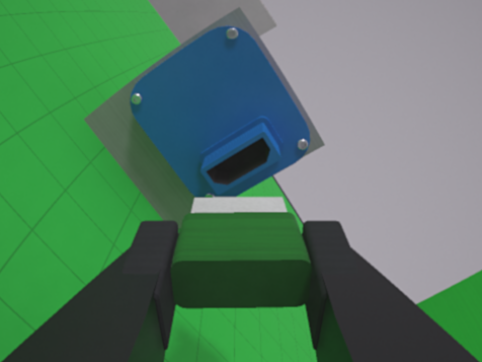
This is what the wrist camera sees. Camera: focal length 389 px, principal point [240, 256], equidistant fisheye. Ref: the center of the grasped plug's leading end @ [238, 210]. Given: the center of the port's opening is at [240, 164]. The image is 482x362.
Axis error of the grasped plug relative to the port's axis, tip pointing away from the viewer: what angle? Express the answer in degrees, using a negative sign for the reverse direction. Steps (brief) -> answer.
Tip at [238, 210]
30 mm back along its center line: [240, 271]
If it were straight, that would be at [234, 276]
The difference has a component of 5.2 px toward the viewer
At about 4.11 px/mm, that's 5.2 / 4.11 = 1.3 mm
Its back end leans asin(1.3 / 30) = 2° that way, so its tip points away from the viewer
=> 2
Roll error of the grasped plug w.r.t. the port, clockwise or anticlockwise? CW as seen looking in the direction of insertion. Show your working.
Across its tip, its midline runs from [195, 211] to [281, 210]
Matched to the port, that would run from [203, 232] to [275, 188]
So it's rolled about 33° clockwise
=> clockwise
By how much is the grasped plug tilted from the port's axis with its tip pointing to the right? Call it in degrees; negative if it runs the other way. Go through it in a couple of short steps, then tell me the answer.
Tip at [238, 210]
30 mm back along its center line: [240, 271]
If it were straight, that would be at [234, 276]
The difference has a component of 6.3 px to the right
At about 5.03 px/mm, that's 6.3 / 5.03 = 1.3 mm
Its back end leans asin(1.3 / 30) = 2° that way, so its tip points to the left
=> -2
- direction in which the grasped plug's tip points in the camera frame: [-0.02, -0.50, 0.86]
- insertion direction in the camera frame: [0.02, -0.54, 0.84]
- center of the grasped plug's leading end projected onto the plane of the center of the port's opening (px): [241, 166]
